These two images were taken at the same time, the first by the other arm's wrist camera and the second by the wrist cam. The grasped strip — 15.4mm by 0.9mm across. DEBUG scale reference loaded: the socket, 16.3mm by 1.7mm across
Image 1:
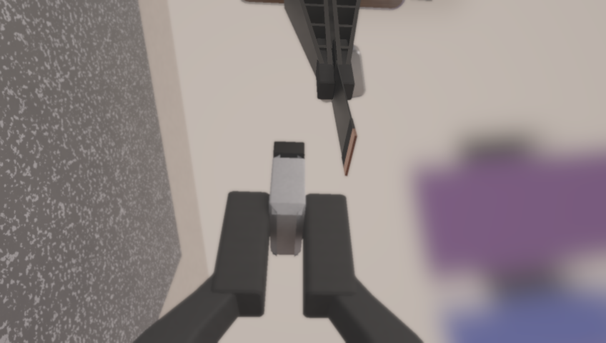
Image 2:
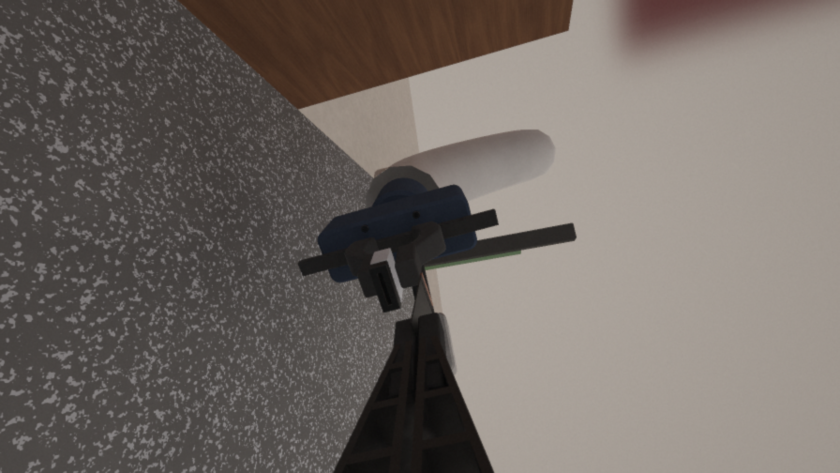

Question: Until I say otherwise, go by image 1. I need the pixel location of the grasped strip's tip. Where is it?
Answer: (350, 157)
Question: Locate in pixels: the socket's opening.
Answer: (288, 168)
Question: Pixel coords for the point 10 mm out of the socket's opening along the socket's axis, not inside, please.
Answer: (289, 146)
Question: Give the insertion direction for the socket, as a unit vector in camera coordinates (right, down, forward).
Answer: [0.00, 0.74, -0.68]
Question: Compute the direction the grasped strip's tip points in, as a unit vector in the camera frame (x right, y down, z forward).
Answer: [0.02, 0.63, -0.77]
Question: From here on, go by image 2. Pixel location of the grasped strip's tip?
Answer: (426, 288)
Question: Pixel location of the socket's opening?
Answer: (384, 289)
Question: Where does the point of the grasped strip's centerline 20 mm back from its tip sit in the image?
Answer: (424, 303)
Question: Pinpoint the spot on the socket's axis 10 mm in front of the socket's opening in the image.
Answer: (382, 299)
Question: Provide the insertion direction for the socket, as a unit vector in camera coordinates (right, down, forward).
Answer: [0.01, -0.30, 0.95]
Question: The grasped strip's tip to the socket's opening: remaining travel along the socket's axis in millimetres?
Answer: 2.4 mm
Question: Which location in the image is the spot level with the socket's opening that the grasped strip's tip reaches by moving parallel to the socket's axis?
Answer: (426, 286)
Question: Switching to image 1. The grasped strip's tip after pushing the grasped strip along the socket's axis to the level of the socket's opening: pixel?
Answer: (351, 162)
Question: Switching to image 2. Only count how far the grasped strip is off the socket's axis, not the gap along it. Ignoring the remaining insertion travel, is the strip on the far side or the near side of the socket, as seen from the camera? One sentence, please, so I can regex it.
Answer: It is on the near side.
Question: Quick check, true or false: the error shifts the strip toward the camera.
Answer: True
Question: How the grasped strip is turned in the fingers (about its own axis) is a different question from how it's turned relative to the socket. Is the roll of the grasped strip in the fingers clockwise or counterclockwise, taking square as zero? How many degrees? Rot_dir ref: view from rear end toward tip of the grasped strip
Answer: 4° counterclockwise
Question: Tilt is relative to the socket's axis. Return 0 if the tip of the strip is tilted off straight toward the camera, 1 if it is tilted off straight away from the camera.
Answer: 1
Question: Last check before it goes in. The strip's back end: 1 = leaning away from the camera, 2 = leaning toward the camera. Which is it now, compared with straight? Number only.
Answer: 2
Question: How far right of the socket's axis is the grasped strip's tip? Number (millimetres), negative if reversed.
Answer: 18.9
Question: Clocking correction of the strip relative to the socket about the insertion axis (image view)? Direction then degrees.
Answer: CW 3 deg
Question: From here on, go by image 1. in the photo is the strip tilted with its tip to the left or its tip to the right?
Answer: right
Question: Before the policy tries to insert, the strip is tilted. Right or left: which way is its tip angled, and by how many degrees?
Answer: Right, 2 degrees
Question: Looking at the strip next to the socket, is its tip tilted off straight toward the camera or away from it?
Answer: Its tip is tilted off toward the camera.
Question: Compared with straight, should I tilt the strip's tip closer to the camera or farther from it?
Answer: Farther from the camera.
